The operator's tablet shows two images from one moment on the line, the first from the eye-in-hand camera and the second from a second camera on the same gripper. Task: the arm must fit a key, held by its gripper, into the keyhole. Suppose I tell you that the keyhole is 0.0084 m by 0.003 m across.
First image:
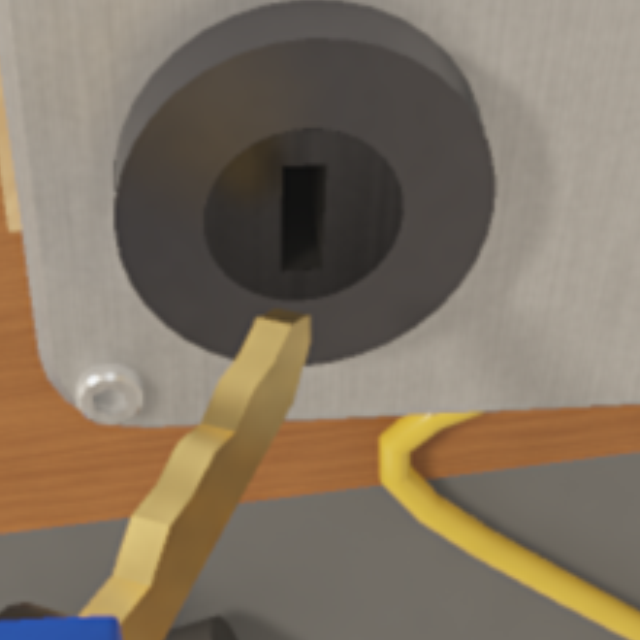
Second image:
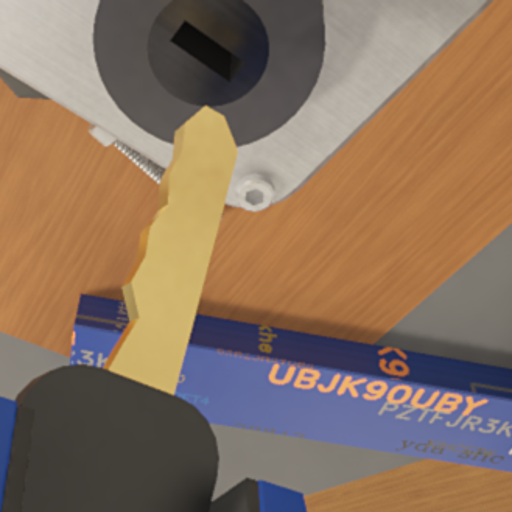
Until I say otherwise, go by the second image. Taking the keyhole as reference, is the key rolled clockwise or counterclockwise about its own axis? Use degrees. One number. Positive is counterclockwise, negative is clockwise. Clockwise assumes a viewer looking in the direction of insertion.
2
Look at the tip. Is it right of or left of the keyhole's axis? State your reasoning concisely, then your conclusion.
Tip at (209, 115), keyhole at (208, 51)
Gap along the axis ≈ 9.4 mm
Pushed straight in, it lands at (213, 69)
Its miss has a component of 6.7 px right
Scale that way ≈ 8.85 px/mm
Offset = 6.7 / 8.85 = 0.8 mm
So: right
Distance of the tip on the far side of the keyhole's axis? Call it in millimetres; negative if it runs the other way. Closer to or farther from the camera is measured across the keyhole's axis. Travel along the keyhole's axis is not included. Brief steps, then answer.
The second image: tip at (209, 115), keyhole at (208, 51)
The first image: tip at (292, 325), keyhole at (302, 218)
Let g be the gap along the axis, d the offset away from the second image's camera, and s the offset to the right in the second image
s ≈ 0.8 mm
In the second image it looks 6.2 mm out along the axis: 0.48 g + 0.88 d - 0.01 s = 6.2
In the first image it looks -1.5 mm across the axis (right is positive): -0.92 d + 0.4 s = -1.5
Solving: g = 9.3 mm, d = 2.0 mm
So: 2.0
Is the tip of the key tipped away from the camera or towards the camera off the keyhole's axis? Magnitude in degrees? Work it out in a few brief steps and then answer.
If it were straight, the key would be seen about 33° from end-on
It's seen about 57° from end-on
Its rear end leans 57 - 33 = 24° away from the camera, so its tip points towards the camera
So: towards, 24°
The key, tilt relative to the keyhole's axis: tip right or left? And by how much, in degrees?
right, 10°
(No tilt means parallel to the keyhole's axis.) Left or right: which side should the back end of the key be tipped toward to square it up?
Right
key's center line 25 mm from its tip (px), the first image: (130, 608)
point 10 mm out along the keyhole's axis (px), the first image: (314, 308)
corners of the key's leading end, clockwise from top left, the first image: (276, 307), (309, 314), (309, 342), (277, 334)
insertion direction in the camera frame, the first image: [0.01, -0.75, 0.66]
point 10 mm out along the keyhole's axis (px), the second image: (203, 101)
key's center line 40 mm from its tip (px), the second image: (107, 480)
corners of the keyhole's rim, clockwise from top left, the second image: (184, 19), (245, 62), (229, 82), (169, 40)
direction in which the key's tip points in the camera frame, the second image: [0.25, -0.94, 0.25]
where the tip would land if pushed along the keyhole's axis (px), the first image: (283, 240)
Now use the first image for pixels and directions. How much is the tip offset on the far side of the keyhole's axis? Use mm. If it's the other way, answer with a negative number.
1.5
